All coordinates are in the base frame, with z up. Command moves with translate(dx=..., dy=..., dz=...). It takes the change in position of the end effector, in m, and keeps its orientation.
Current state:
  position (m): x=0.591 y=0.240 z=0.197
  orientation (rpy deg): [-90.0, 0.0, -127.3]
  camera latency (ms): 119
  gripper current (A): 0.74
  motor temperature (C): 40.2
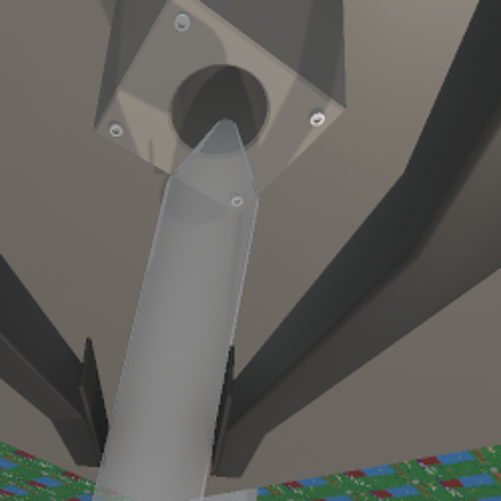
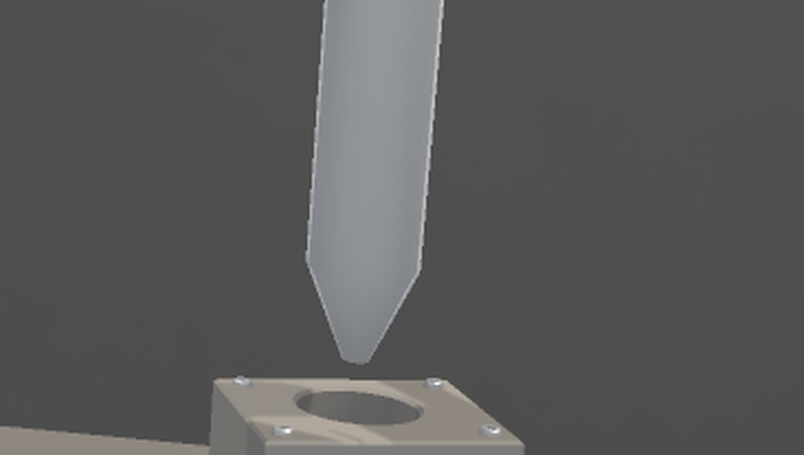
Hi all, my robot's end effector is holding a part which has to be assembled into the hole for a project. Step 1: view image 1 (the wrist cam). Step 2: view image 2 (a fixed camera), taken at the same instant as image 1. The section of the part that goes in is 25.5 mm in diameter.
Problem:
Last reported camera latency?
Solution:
119 ms
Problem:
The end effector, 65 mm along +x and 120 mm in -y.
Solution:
translate(dx=0.065, dy=-0.120, dz=0.000)
